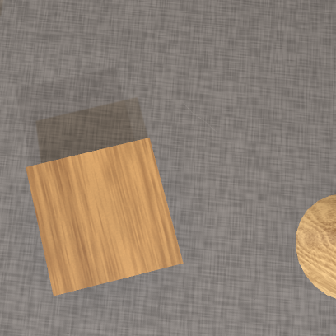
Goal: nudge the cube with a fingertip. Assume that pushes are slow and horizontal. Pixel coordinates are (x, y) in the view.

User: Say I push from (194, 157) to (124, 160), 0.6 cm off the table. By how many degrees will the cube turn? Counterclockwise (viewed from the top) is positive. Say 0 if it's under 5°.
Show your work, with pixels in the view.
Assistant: In the view, it goes mostly left.
The center of mass is at (103, 218).
The push's line passes above the center of mass.
Pushing left, above the center of mass, turns it counterclockwise.
Answer: 29
